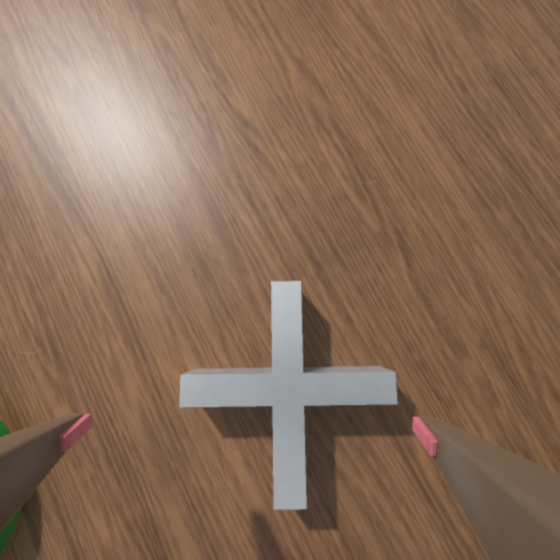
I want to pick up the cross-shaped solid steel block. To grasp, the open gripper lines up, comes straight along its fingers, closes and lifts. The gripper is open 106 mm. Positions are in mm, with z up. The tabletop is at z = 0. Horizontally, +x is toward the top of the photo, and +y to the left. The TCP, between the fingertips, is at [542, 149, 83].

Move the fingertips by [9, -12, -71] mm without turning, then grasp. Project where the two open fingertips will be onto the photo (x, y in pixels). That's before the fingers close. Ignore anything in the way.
[189, 369] and [383, 371]

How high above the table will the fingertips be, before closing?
12 mm

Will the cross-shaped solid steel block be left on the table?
Yes.
